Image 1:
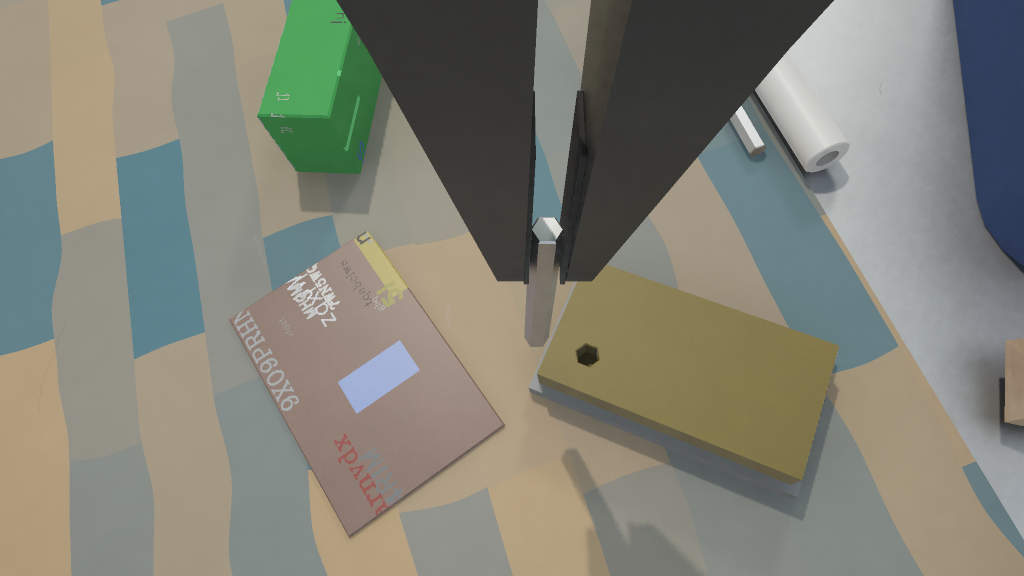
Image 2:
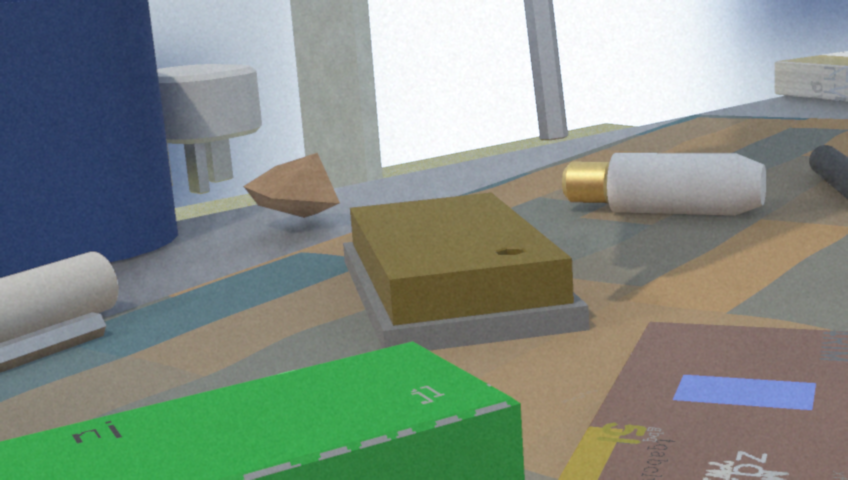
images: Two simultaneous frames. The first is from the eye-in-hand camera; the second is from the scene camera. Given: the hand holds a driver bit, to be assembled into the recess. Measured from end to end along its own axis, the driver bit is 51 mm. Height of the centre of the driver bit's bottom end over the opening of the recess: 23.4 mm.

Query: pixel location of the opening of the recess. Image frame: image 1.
[587, 355]
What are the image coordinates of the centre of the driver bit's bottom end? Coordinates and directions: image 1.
[536, 337]
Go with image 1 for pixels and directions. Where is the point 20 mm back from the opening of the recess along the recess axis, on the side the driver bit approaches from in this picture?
[588, 329]
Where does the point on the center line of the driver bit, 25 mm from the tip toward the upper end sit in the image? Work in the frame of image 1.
[540, 294]
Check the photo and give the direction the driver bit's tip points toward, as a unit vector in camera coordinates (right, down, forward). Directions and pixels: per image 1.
[0.00, 0.40, 0.92]
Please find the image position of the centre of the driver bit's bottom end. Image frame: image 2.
[554, 138]
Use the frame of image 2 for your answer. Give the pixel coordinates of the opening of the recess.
[510, 251]
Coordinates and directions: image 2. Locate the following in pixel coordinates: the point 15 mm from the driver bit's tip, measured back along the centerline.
[544, 58]
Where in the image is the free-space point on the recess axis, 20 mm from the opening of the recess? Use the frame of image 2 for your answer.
[505, 152]
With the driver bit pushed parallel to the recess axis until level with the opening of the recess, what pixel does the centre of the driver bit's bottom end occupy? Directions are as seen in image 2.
[559, 258]
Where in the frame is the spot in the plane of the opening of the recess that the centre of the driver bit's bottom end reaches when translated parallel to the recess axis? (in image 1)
[542, 366]
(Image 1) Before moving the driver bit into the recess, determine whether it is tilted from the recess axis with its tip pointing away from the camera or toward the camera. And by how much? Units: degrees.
0.2° toward
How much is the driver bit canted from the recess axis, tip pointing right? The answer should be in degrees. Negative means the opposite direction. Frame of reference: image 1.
-5.7
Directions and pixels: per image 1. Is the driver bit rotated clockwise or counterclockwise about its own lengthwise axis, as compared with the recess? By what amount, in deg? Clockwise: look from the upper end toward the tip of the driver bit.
23.9° counterclockwise
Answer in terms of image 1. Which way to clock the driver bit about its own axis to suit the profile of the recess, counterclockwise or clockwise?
Clockwise
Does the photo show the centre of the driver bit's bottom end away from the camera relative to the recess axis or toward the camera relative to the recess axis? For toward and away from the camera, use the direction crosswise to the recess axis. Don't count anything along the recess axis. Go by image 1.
Toward
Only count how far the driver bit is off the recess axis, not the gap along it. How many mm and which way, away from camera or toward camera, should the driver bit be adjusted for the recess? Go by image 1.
2.0 mm away from the camera.
